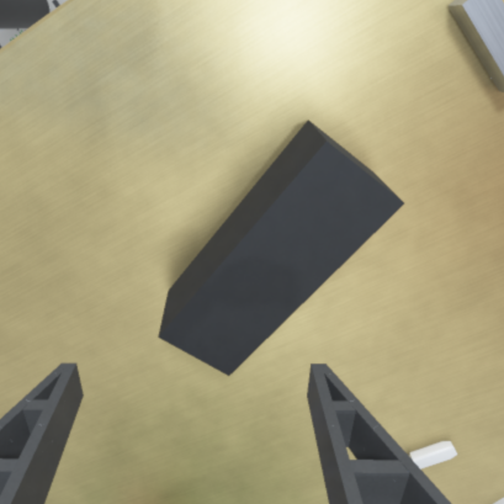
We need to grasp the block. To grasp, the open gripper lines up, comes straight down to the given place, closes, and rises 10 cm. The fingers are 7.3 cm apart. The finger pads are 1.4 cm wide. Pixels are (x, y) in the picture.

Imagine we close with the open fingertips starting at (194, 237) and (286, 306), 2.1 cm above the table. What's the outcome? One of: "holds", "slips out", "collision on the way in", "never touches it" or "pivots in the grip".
holds
